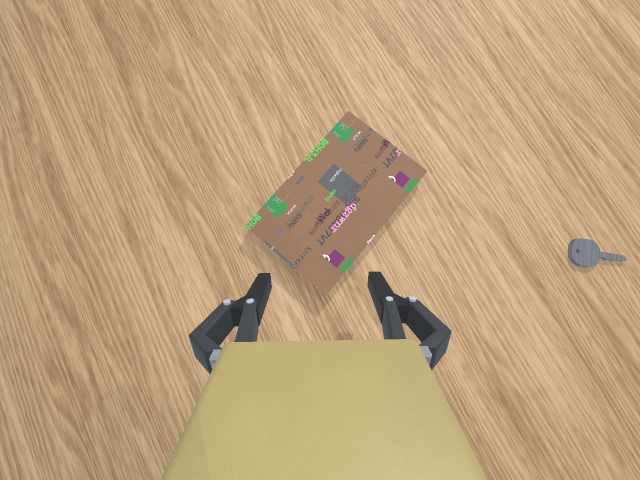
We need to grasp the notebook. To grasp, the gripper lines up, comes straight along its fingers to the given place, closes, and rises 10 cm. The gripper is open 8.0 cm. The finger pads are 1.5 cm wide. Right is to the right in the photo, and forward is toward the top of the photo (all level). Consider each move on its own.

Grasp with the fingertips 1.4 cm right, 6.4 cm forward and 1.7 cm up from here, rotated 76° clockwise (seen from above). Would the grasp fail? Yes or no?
Yes

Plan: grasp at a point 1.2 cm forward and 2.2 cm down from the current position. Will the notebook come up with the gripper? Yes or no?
No
